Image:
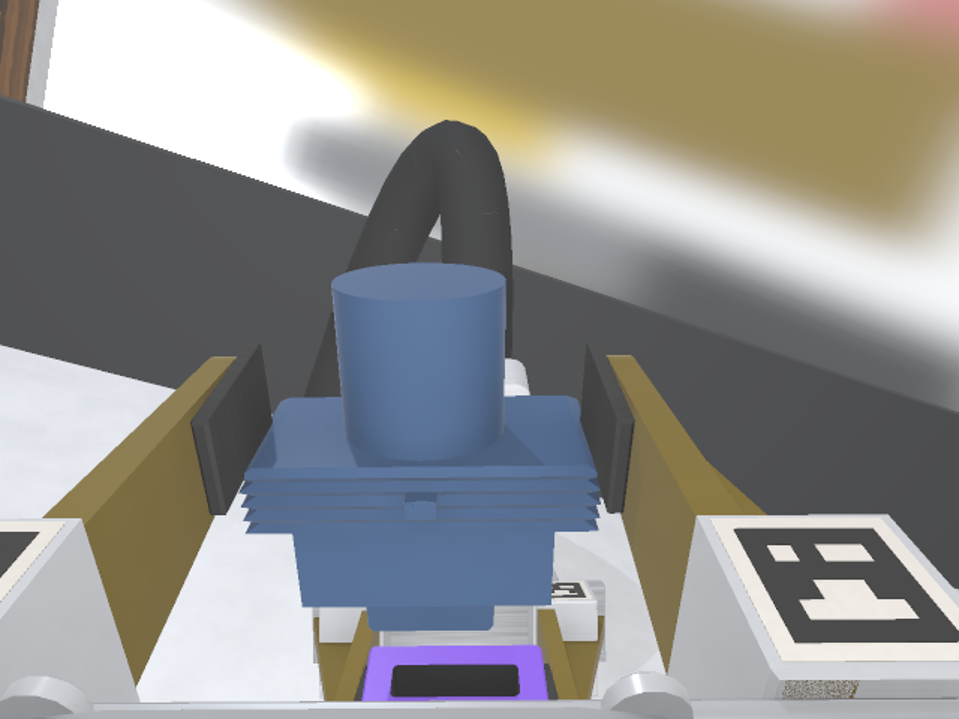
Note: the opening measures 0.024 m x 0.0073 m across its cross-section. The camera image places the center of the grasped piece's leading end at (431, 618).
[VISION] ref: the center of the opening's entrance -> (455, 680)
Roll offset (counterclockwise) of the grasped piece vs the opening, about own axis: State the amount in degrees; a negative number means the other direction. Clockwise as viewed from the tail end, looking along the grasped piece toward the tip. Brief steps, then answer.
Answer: Across its tip, its midline runs from (373, 619) to (490, 618)
Matched to the opening, that would run from (373, 619) to (490, 617)
So it's rolled about 0°
Final answer: 0
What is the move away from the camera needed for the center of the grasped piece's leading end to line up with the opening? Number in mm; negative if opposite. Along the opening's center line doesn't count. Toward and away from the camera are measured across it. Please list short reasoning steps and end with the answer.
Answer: Tip at (431, 618), opening at (455, 680)
Gap along the axis ≈ 11.0 mm
Pushed straight in, it lands at (433, 662)
Its miss has a component of 18.8 px away from the camera
Scale that way ≈ 4.28 px/mm
Offset = 18.8 / 4.28 = 4.4 mm
Final answer: -4.4
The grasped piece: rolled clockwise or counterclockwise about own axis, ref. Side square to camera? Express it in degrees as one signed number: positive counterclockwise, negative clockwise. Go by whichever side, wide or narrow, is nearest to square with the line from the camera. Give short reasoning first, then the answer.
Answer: Across its tip, its midline runs from (373, 619) to (490, 618)
Square to the camera, that would run from (372, 622) to (490, 614)
So it's rolled about 4° clockwise
Final answer: -4
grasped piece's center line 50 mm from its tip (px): (422, 373)
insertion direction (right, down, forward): [0.00, 0.92, 0.39]
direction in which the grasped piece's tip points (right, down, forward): [0.01, 0.92, 0.39]
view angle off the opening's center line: 42°
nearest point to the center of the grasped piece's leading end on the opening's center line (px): (454, 635)
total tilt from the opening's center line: 0°
